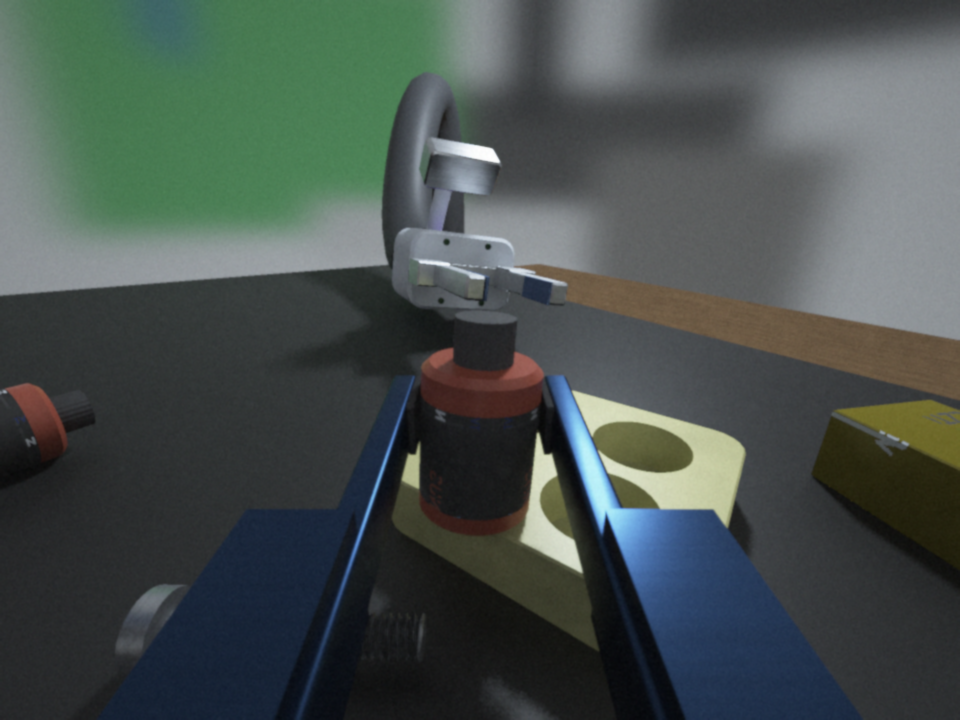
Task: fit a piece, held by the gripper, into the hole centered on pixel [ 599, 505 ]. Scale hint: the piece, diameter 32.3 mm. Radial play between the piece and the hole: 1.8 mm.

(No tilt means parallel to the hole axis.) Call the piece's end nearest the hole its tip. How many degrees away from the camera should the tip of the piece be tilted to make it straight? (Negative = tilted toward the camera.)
4°

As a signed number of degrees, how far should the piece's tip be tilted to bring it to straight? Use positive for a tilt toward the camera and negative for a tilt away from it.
-4°

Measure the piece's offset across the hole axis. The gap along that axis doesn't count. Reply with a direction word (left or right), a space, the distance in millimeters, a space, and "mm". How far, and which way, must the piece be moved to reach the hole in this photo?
right 36.8 mm

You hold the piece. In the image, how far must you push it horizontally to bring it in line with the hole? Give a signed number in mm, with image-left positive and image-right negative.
-36.8 mm

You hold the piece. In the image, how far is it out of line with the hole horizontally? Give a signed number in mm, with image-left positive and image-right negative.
+36.8 mm

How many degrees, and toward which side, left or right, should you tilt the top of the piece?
2 degrees, left

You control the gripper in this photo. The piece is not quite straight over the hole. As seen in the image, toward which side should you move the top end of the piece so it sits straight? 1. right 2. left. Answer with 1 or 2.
2

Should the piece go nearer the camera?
No

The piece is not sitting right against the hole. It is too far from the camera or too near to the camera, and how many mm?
Too near to the camera, by 8.2 mm.

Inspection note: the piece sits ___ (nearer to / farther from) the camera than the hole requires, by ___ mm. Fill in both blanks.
Nearer to, 8.2 mm
